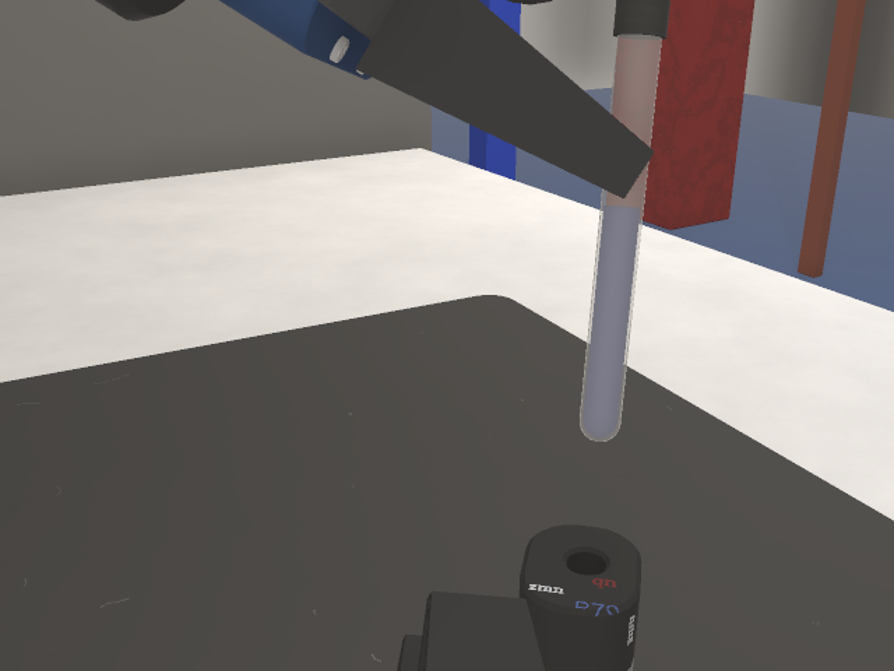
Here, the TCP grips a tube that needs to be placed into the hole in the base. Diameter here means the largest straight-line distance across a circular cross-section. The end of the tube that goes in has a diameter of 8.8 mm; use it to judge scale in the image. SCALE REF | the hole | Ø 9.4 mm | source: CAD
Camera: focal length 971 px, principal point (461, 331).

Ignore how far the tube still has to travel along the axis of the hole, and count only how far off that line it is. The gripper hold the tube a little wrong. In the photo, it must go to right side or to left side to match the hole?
Left side
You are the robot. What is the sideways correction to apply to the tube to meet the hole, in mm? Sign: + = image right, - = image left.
-0.6 mm
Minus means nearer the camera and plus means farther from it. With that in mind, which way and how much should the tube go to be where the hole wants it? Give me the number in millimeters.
+2.3 mm
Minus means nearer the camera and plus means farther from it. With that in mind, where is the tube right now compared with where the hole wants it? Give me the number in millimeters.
-2.3 mm
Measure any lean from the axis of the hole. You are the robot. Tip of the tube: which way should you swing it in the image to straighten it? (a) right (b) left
a
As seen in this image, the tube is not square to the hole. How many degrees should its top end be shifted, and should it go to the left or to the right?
2 degrees, to the left
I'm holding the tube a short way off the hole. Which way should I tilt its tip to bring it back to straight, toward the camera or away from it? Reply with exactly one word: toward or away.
away
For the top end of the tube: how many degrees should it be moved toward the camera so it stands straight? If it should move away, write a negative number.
+11°
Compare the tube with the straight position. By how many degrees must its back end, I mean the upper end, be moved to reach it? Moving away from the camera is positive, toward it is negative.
-11°
